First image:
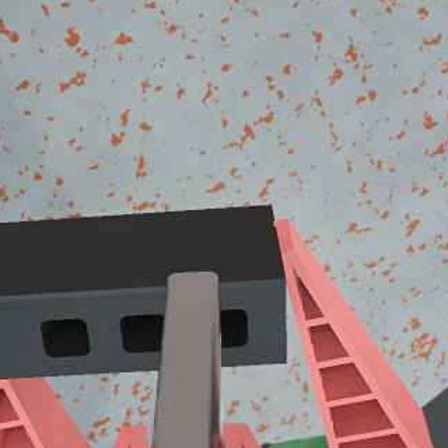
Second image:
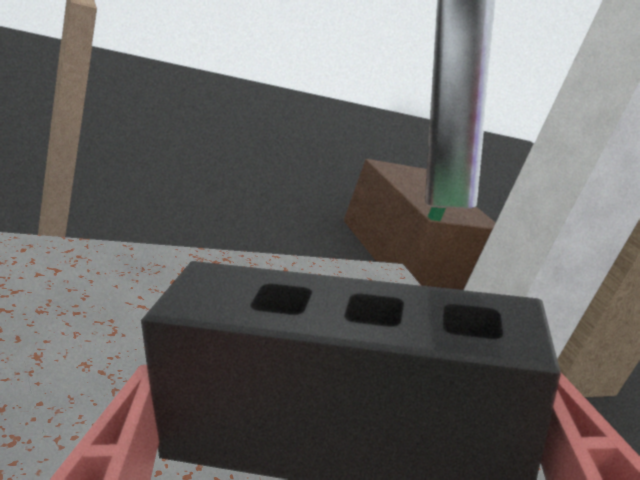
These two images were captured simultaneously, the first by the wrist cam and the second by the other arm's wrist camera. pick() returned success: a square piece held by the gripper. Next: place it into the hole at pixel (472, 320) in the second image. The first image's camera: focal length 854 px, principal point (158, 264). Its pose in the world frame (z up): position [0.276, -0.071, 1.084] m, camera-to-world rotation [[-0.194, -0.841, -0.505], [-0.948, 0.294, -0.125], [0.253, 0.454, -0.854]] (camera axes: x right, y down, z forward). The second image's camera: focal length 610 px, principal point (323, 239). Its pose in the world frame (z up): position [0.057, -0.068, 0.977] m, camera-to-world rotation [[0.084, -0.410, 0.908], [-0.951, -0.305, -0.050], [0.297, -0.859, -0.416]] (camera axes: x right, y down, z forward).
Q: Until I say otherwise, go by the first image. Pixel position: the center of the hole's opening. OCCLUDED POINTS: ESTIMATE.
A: (224, 329)

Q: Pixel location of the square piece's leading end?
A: (194, 293)

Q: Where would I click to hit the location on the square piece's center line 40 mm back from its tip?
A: (189, 419)

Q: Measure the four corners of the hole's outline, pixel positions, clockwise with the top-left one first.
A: (199, 311), (247, 308), (248, 346), (202, 349)

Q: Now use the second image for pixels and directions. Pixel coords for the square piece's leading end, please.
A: (450, 200)

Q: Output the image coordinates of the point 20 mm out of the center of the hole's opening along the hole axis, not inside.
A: (486, 225)

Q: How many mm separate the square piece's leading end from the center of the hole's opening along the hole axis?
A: 15.9 mm

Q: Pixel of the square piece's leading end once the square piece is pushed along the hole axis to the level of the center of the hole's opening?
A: (442, 266)

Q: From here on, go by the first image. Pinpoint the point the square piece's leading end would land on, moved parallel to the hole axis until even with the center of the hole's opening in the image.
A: (193, 252)

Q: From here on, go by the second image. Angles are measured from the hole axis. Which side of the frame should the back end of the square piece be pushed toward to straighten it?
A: Right

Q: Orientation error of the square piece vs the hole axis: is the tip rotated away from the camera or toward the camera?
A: toward

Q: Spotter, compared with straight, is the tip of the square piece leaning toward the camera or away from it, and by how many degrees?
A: Toward the camera, 3°

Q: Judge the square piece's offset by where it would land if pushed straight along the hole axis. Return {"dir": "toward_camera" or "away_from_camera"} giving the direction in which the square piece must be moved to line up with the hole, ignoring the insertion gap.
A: {"dir": "toward_camera"}

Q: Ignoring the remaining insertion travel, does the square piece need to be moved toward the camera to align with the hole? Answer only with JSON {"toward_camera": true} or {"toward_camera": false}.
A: {"toward_camera": true}

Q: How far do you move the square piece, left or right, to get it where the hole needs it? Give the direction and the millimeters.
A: 7.3 mm right

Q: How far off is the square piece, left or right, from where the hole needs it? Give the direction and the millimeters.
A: 7.3 mm left

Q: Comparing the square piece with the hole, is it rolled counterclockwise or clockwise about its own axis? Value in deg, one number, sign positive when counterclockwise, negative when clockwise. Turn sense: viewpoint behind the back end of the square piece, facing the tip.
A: 0
